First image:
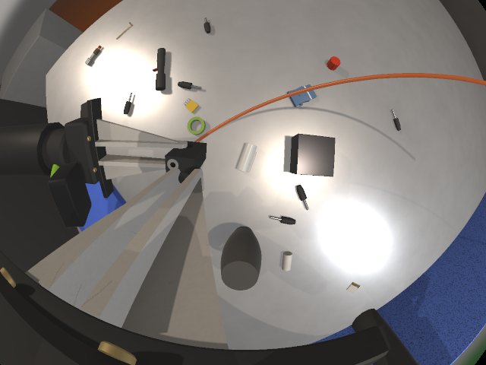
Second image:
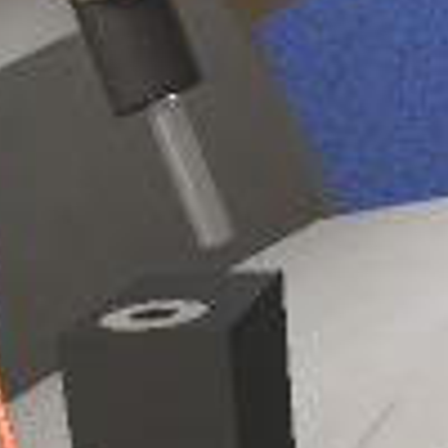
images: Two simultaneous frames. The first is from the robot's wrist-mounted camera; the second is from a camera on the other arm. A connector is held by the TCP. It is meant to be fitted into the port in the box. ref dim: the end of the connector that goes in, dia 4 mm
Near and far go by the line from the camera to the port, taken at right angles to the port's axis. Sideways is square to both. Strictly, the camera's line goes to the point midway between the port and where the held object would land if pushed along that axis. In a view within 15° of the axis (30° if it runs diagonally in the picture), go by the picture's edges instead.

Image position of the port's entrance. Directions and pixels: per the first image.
(172, 164)
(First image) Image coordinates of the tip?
(199, 170)
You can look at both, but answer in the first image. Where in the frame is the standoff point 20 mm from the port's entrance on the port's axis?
(162, 176)
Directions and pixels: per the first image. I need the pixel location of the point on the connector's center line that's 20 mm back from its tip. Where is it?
(193, 173)
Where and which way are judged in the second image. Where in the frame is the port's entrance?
(153, 314)
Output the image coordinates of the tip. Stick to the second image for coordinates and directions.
(219, 246)
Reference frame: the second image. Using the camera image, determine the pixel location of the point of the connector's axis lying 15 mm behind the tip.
(169, 123)
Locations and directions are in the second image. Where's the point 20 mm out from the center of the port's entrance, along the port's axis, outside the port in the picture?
(136, 98)
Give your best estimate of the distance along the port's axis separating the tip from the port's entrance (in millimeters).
2
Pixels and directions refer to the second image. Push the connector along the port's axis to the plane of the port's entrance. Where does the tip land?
(221, 263)
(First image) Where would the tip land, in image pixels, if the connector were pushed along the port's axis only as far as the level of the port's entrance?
(200, 169)
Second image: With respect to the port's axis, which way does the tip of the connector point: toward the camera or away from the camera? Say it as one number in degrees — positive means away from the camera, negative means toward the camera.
-7
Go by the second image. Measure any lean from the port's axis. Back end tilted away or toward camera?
away
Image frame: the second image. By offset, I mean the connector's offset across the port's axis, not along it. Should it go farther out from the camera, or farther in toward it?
Farther in toward the camera, 22 mm.
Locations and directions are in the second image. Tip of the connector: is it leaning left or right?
Right.
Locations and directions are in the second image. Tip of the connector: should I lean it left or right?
Left.
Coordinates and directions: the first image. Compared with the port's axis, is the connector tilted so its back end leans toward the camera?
Yes
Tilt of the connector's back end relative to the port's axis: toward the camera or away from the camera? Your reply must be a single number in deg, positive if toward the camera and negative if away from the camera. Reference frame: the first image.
16
